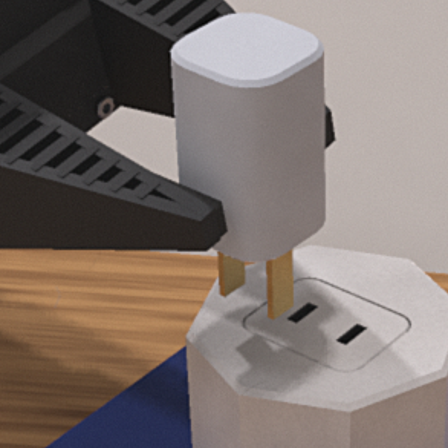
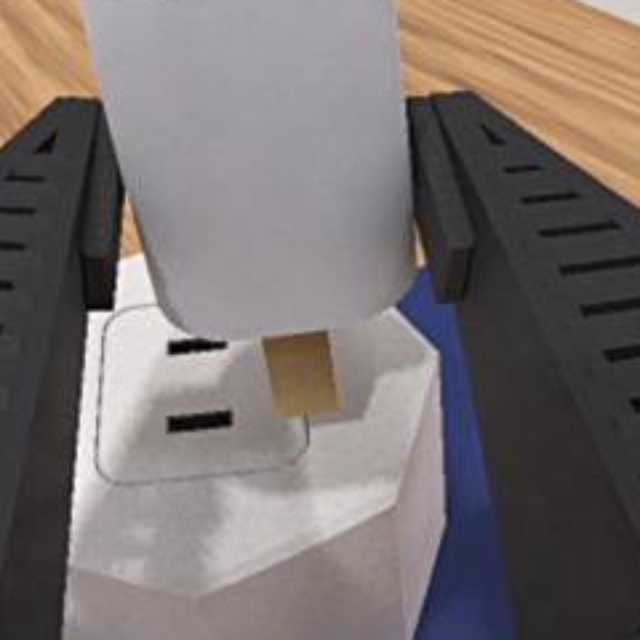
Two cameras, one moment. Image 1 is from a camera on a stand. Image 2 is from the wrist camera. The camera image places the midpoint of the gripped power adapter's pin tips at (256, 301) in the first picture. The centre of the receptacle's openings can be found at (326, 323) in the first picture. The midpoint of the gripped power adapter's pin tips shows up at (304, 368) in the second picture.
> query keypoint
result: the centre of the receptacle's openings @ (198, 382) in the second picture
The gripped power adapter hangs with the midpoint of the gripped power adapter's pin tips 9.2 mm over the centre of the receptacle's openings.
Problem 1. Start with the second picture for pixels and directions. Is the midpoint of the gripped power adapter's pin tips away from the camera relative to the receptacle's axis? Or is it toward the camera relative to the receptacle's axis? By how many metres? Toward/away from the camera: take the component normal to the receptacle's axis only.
toward, 0.0092 m

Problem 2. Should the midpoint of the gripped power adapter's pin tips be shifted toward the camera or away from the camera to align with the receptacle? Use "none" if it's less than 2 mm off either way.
away
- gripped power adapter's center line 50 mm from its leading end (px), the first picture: (248, 80)
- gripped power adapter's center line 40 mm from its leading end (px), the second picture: (253, 73)

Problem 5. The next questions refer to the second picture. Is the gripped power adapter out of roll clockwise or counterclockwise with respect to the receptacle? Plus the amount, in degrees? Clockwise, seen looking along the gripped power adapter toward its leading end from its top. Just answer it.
clockwise, 2°
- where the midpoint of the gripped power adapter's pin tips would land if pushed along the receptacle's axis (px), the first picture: (257, 338)
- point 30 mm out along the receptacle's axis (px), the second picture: (151, 200)
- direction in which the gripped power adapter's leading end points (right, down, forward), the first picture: [-0.04, 0.79, 0.61]

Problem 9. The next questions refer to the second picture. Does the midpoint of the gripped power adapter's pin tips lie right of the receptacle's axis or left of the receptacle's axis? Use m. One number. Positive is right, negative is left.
0.0118

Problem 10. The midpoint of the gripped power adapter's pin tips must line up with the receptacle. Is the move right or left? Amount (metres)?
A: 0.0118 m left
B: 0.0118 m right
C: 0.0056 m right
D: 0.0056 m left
A
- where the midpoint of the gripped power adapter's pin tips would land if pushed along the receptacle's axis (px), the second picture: (312, 417)
